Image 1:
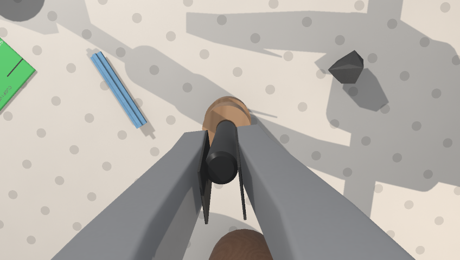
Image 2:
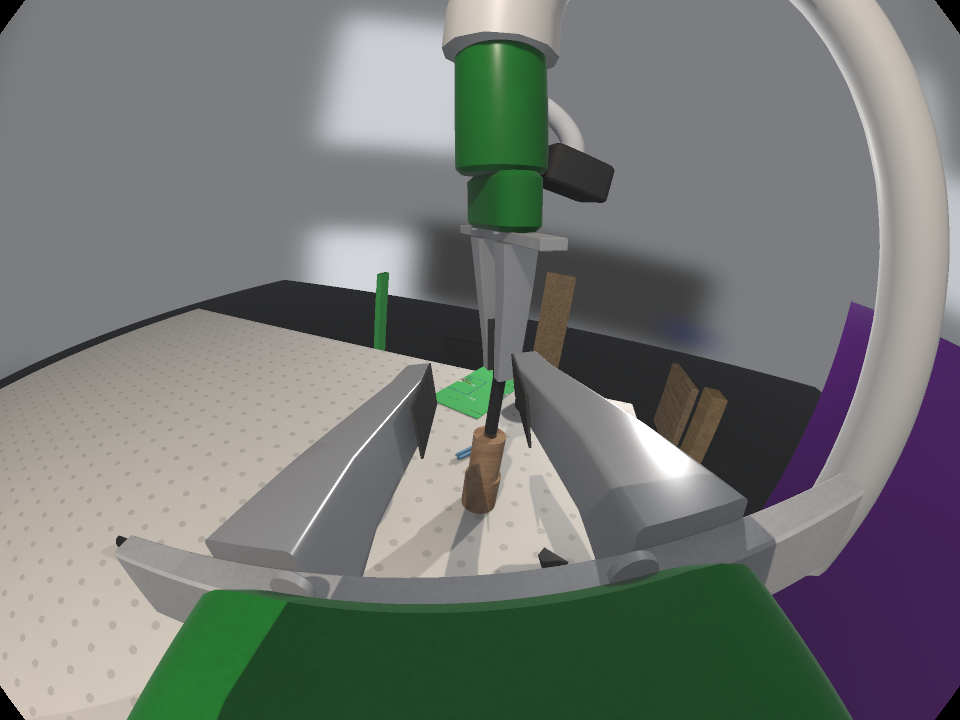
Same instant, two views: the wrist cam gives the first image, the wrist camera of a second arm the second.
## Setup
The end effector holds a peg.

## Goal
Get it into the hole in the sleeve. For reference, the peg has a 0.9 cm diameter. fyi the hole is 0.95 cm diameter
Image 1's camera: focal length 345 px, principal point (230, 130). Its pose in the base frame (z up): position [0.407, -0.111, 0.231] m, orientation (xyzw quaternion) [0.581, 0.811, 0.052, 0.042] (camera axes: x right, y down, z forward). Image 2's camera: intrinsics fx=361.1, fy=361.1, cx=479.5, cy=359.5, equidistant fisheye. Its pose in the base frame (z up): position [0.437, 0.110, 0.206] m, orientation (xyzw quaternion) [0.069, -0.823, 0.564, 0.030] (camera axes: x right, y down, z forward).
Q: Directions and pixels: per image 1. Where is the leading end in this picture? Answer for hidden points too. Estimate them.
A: (226, 130)

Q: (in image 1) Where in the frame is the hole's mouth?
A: (226, 129)

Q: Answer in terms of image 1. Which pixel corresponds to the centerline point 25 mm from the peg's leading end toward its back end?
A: (225, 138)

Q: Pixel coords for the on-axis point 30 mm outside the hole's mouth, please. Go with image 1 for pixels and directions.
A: (225, 140)

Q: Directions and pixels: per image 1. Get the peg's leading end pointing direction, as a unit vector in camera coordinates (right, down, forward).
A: [0.01, -0.13, 0.99]

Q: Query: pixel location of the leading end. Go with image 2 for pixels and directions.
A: (490, 432)

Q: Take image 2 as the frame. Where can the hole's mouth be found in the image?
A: (490, 434)

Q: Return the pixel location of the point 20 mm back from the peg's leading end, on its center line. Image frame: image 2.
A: (494, 408)

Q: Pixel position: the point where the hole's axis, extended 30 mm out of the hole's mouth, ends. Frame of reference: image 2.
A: (496, 397)

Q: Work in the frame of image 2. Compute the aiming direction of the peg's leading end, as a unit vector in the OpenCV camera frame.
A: [-0.13, 0.92, 0.36]

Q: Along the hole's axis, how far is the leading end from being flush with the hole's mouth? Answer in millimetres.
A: 2 mm

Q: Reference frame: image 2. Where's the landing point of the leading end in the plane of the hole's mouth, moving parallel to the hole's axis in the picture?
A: (490, 434)

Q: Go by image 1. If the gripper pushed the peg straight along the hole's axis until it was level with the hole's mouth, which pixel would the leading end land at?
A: (226, 129)
